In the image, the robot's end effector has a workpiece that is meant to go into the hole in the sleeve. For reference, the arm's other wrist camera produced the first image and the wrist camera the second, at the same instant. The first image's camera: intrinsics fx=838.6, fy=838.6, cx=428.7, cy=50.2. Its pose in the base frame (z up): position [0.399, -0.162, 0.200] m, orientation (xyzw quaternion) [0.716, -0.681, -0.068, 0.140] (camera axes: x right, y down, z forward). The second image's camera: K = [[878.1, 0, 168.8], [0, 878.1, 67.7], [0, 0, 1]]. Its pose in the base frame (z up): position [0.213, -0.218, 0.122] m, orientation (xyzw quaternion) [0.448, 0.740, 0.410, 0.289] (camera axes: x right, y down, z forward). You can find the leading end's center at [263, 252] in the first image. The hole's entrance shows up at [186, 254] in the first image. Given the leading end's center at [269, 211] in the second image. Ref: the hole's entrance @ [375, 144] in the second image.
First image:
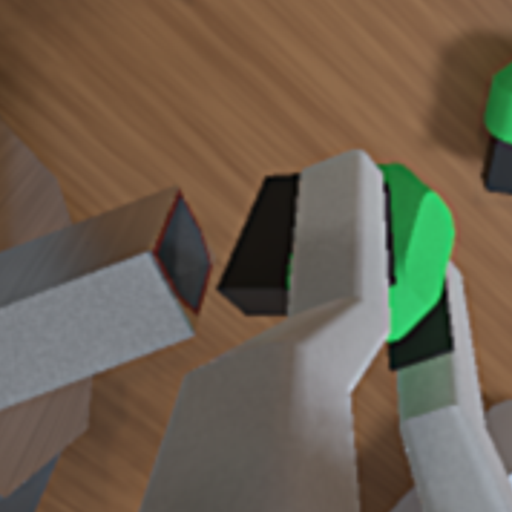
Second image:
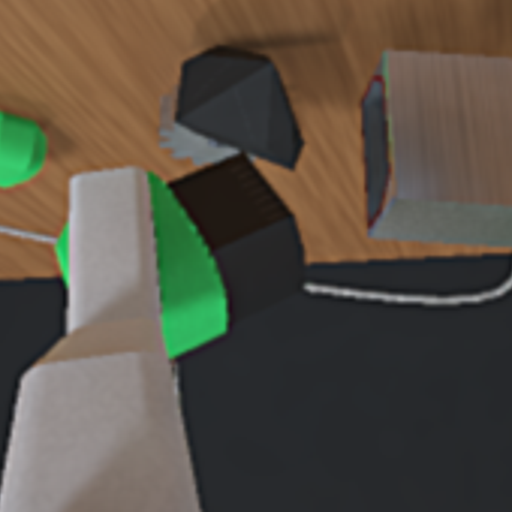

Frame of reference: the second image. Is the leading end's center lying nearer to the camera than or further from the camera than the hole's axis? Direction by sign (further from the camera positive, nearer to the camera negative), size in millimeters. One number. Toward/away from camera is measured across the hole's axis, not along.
-4
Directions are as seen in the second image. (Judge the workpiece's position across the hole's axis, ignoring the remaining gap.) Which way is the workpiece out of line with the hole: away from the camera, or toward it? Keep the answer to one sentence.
It is out of line toward the camera.
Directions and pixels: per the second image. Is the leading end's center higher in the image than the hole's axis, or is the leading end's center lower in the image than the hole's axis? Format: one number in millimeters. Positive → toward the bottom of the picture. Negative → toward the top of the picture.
12
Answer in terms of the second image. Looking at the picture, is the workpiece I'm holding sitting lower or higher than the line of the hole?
lower
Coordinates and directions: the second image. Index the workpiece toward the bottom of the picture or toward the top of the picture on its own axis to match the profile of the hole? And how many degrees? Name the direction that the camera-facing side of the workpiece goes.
Down, 22.0 degrees
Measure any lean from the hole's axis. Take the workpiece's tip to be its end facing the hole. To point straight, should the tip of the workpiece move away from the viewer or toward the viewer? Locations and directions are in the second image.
toward
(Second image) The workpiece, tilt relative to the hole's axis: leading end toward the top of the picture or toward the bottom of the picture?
Up
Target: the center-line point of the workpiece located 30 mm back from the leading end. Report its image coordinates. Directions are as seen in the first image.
[418, 248]
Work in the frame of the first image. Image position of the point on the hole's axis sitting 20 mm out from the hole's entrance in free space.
[288, 216]
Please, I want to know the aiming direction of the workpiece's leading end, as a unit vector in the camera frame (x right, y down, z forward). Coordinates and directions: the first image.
[-0.87, 0.13, 0.47]
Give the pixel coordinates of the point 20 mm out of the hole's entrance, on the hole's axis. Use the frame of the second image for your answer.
[251, 136]
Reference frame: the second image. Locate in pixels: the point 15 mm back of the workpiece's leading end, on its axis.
[183, 249]
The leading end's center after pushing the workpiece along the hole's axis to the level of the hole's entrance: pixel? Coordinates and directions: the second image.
[378, 218]
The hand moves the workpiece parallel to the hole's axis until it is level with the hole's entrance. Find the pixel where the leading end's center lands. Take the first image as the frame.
[170, 287]
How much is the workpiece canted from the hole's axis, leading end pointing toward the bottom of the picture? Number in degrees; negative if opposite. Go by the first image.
-14.5
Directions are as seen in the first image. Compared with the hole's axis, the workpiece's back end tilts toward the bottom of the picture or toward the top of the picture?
Down
